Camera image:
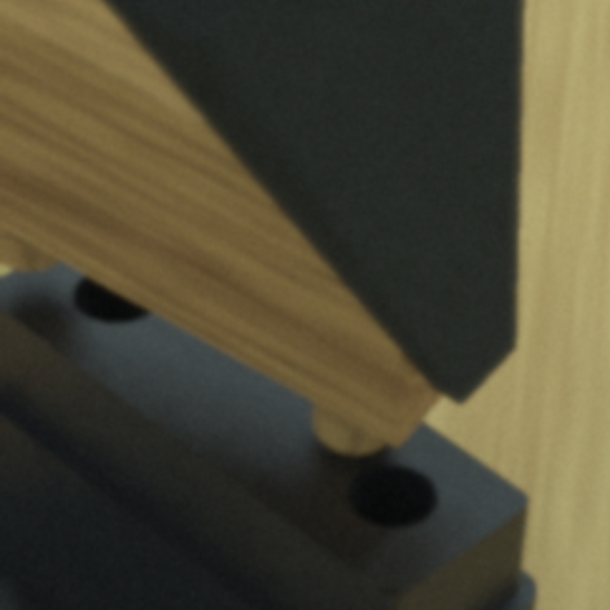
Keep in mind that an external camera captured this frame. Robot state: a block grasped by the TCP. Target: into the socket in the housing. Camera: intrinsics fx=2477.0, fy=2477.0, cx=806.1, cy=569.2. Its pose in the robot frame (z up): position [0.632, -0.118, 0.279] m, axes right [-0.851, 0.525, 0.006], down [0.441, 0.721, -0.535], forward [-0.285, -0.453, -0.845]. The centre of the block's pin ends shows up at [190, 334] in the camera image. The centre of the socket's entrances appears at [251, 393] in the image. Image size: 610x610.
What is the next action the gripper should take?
Swing the block's rear end 8° away from the camera, pivoting on its leading end. Turn it 11° clockwise, as seen from its rear end. Shift the block 6.3 mm right and 6.3 mm towards the camera. Then guide it straight in.

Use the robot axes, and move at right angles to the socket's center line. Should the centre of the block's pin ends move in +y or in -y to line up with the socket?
+y

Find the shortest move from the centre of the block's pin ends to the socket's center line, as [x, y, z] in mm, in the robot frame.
[-3.3, 8.3, -0.1]

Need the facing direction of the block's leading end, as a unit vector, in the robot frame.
[0.17, -0.04, -0.99]

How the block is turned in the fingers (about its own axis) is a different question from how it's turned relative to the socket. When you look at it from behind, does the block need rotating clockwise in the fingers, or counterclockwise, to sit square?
clockwise

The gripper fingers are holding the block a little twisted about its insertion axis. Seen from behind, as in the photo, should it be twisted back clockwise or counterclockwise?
Clockwise
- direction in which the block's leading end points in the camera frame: [-0.17, 0.57, 0.80]
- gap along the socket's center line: 2.7 mm
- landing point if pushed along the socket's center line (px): [190, 353]
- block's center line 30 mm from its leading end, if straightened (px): [184, 109]
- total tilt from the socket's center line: 8°
